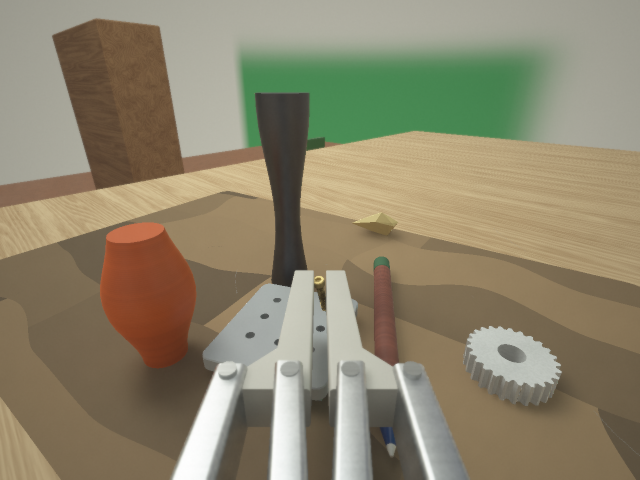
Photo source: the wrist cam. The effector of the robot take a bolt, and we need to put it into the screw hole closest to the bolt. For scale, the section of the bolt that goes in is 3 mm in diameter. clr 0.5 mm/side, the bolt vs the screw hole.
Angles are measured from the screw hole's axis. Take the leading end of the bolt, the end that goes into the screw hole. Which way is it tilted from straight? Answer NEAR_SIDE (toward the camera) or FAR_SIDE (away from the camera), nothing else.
FAR_SIDE
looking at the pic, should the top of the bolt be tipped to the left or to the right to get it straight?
right
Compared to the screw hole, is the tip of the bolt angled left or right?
Right.
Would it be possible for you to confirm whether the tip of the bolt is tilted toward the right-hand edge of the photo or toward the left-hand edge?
It is tilted toward the right-hand edge.
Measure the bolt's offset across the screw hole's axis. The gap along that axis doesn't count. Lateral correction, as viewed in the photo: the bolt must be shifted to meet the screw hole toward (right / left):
Left
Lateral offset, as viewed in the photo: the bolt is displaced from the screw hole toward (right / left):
Right
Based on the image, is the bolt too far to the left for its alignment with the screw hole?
No
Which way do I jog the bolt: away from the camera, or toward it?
away
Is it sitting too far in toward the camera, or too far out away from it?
Too far in toward the camera
